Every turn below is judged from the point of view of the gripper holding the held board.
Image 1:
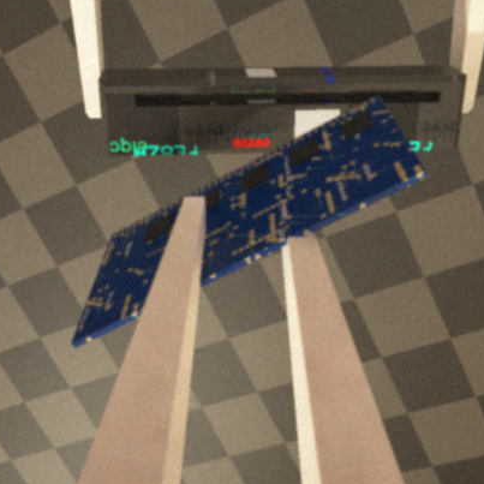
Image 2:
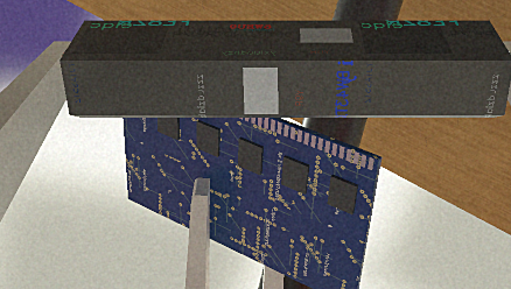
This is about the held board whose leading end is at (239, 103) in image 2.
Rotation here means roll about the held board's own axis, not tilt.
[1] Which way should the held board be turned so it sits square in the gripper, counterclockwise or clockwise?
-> clockwise
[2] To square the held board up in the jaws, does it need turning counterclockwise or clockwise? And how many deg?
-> clockwise, 29.5 degrees
